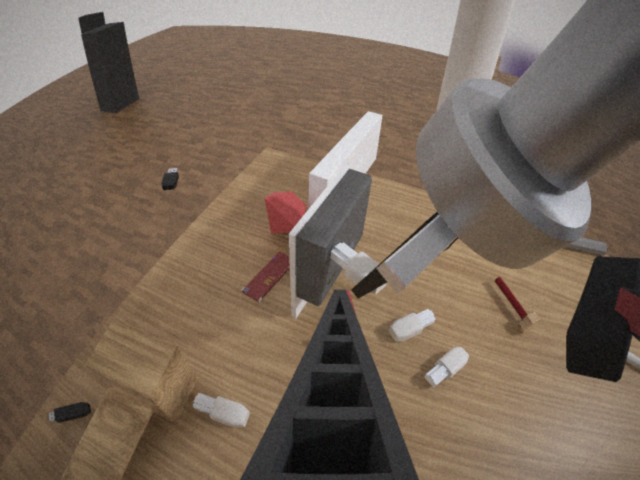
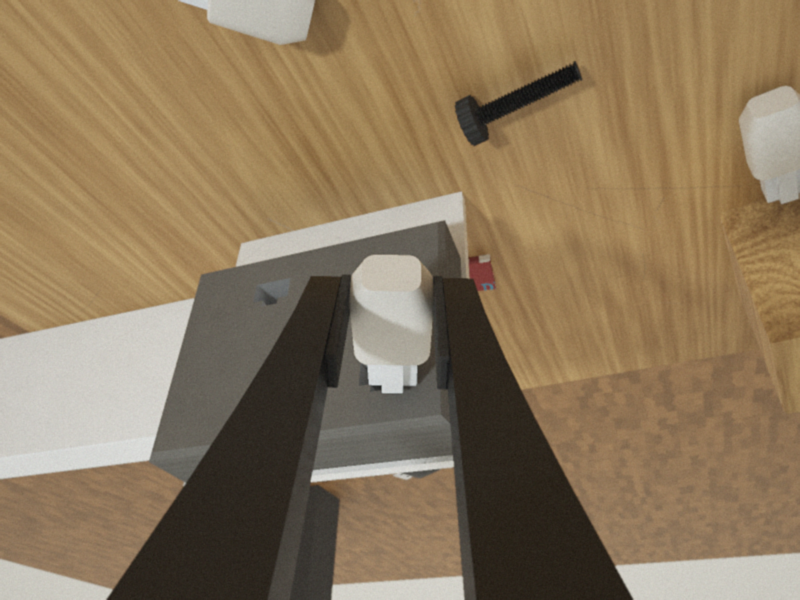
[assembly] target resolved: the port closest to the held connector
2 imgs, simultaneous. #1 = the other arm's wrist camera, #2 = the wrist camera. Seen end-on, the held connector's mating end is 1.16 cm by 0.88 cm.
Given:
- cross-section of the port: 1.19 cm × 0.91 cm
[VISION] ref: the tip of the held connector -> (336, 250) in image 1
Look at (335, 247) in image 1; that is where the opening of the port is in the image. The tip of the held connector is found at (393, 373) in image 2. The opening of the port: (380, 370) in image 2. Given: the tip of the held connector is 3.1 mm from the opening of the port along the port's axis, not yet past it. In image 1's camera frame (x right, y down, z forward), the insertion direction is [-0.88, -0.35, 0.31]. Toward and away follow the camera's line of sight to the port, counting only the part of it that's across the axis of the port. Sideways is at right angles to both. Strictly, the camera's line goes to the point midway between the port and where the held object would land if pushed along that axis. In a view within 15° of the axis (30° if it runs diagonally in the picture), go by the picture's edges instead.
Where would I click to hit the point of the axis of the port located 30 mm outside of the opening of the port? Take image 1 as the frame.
(375, 263)
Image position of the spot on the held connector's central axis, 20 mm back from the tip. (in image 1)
(358, 267)
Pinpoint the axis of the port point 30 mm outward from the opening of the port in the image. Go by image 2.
(332, 306)
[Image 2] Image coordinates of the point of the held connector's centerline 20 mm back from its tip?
(392, 328)
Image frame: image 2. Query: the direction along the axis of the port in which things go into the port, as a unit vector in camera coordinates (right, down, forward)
[0.33, 0.57, 0.75]
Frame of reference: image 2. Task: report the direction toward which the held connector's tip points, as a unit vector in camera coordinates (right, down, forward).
[0.00, 0.60, 0.80]
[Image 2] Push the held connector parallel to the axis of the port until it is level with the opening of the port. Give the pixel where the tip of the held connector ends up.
(397, 379)
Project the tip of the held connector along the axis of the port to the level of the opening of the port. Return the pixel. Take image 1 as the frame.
(332, 248)
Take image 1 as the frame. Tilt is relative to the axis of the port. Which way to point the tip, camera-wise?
Toward the camera.
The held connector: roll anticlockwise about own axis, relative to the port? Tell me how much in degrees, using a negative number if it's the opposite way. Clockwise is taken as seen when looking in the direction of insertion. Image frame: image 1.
1
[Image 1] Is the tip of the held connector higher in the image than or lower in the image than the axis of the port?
Lower
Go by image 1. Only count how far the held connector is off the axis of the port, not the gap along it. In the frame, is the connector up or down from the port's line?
It's down from the line in the frame.
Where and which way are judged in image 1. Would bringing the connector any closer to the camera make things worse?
Yes
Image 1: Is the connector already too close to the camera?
Yes
